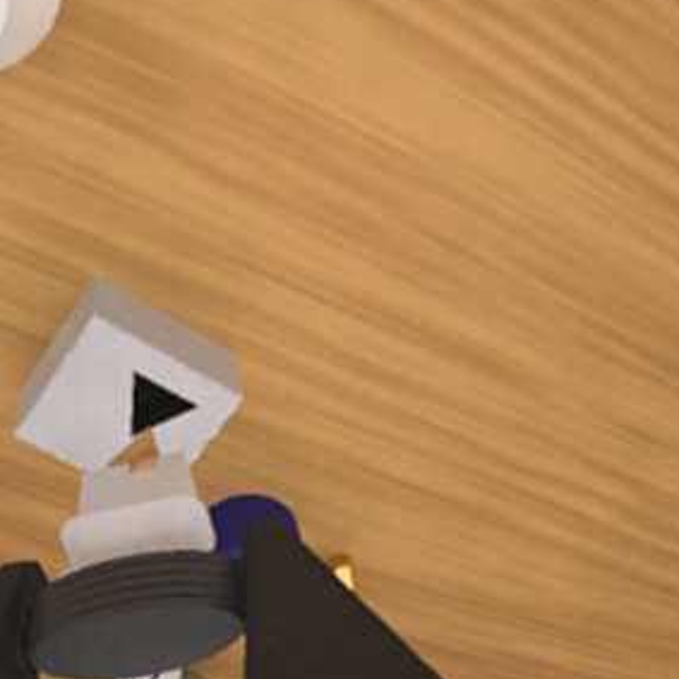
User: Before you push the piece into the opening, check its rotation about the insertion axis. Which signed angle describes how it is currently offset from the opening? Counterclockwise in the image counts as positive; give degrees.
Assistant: -41°
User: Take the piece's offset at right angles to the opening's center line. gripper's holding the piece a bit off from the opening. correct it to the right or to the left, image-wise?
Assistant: to the right
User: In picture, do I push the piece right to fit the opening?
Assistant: Yes
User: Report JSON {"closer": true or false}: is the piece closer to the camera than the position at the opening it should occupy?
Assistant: {"closer": false}
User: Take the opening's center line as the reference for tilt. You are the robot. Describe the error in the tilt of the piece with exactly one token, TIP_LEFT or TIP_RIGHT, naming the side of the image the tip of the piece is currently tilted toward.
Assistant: TIP_RIGHT
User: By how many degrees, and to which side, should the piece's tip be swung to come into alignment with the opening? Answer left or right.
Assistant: 2 degrees, left
